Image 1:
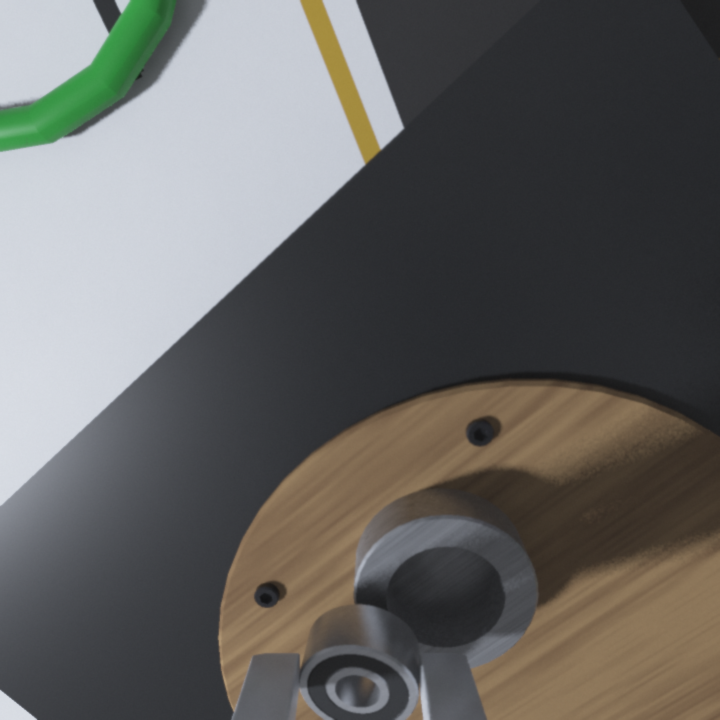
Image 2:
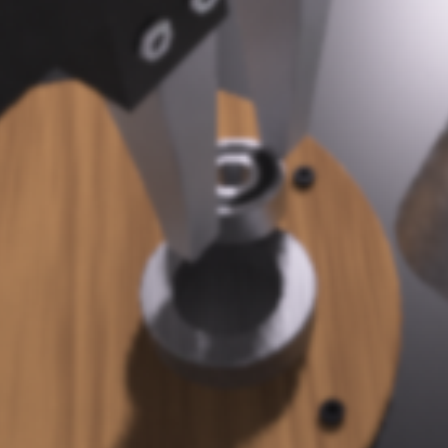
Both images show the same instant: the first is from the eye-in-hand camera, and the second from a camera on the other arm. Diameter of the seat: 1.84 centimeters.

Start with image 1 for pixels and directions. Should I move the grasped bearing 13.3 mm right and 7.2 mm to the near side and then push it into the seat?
Not yet. Swing the grasped bearing's back end 5.4 degrees right and 6.3 degrees to the near side, pivoting on its leading end. Then make that move, and guide it straight in.
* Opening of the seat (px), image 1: (445, 598)
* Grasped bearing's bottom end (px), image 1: (363, 647)
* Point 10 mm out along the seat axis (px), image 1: (454, 650)
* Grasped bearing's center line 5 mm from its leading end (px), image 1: (359, 676)
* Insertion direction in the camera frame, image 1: [0.03, -0.25, 0.97]
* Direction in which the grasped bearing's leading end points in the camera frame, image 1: [0.12, -0.36, 0.93]
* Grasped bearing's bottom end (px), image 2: (236, 205)
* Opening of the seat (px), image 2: (227, 286)
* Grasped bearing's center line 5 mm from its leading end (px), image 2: (232, 184)
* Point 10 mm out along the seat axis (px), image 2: (222, 252)
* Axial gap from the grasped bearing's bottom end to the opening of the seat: 1.4 mm
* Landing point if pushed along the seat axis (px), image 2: (236, 210)
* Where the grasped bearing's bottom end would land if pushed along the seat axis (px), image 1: (363, 640)
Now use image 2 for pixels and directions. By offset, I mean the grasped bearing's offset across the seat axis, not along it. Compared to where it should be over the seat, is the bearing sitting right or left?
right
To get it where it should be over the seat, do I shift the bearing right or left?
left
